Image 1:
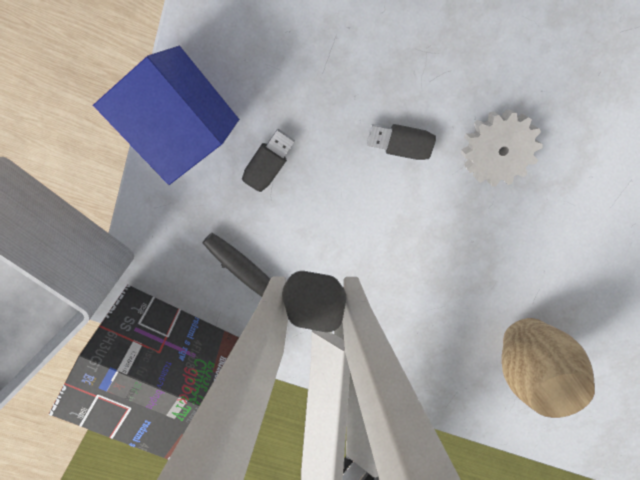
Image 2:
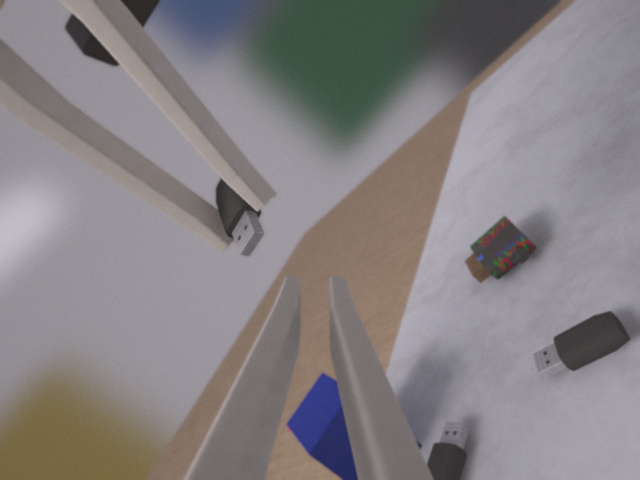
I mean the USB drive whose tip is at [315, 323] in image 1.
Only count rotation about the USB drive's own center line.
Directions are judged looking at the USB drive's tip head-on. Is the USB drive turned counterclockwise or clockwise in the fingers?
counterclockwise

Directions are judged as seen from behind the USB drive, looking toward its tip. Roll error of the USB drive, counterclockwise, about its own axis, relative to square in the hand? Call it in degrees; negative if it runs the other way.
-10

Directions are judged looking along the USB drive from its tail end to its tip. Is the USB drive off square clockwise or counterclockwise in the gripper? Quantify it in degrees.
10° clockwise

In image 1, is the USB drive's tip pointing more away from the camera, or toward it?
away

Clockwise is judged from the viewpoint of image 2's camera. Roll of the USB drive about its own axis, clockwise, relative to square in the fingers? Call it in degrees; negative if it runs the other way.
-10
